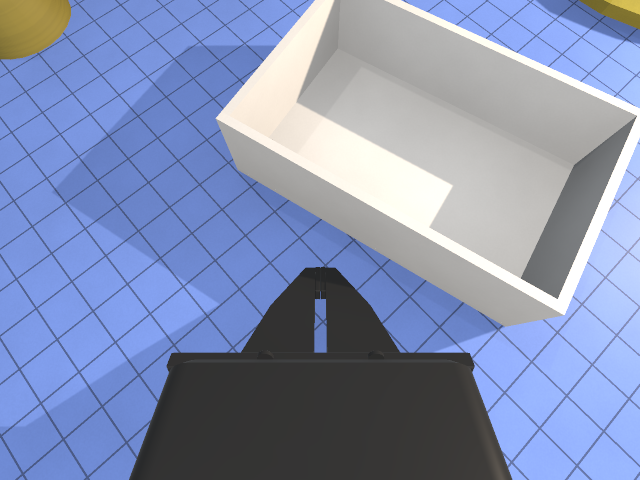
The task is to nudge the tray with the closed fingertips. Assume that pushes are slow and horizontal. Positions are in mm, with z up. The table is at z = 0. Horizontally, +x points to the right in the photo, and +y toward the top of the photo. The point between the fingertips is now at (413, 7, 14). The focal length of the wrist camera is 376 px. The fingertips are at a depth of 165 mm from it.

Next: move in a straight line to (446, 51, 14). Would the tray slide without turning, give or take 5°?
Yes

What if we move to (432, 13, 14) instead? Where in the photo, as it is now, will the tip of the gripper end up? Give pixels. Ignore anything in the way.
(364, 258)

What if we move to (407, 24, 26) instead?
(306, 225)
